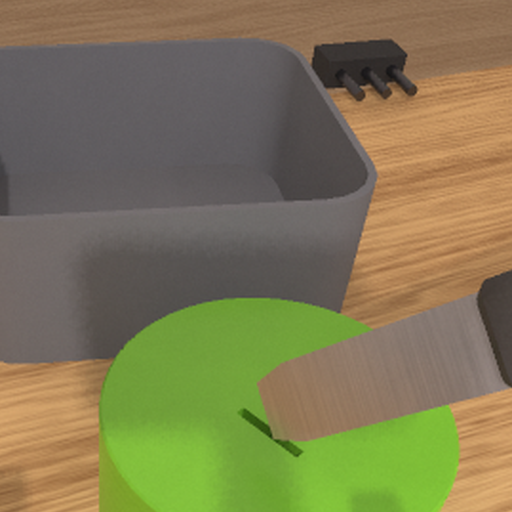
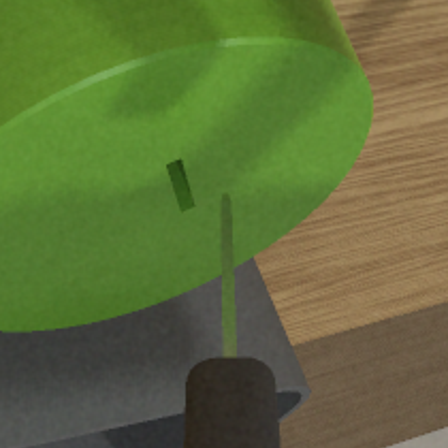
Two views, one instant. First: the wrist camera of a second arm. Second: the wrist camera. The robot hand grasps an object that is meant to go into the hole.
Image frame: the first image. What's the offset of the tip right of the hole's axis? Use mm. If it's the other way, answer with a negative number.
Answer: -1.6
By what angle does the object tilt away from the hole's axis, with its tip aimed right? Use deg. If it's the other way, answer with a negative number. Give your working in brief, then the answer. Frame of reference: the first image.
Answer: Tip at (266, 410)
30 mm back along its center line: (391, 371)
If it were straight, that would be at (290, 297)
The difference has a component of 115.4 px right
At about 5.71 px/mm, that's 115.4 / 5.71 = 20.2 mm
Its back end leans asin(20.2 / 30) = 42° that way, so its tip points left
Final answer: -42
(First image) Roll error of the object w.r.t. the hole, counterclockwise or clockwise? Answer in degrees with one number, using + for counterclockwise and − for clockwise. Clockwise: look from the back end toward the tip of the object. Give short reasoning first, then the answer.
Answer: Across its tip, its midline runs from (257, 382) to (274, 439)
Matched to the hole, that would run from (253, 384) to (278, 437)
So it's rolled about 12° clockwise
Final answer: -12
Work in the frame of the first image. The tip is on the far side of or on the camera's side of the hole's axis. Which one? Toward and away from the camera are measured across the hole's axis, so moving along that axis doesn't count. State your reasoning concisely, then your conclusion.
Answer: The first image: tip at (266, 410), hole at (269, 431)
The second image: tip at (226, 230), hole at (181, 186)
Let g be the gap along the axis, d the offset away from the first image's camera, and s the offset to the right in the first image
s ≈ -1.6 mm
In the first image it looks 4.1 mm out along the axis: 0.68 g + 0.73 d = 4.1
In the second image it looks 3.9 mm across the axis (right is positive): -0.87 d - 0.49 s = 3.9
Solving: g = 9.9 mm, d = -3.6 mm
Final answer: Camera's side
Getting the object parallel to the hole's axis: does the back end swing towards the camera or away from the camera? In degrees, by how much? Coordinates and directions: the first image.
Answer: Away, 13°
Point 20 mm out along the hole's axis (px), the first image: (284, 365)
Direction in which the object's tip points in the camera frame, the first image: [-0.60, 0.25, 0.76]
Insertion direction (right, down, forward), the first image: [-0.01, 0.71, 0.71]
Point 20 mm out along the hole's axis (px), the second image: (228, 298)
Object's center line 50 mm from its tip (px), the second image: (231, 416)
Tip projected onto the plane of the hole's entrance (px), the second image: (203, 175)
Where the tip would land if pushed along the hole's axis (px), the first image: (259, 442)
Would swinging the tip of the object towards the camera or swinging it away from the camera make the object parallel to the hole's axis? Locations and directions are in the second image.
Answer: Towards
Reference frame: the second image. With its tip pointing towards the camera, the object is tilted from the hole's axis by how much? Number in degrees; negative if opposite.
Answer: -43
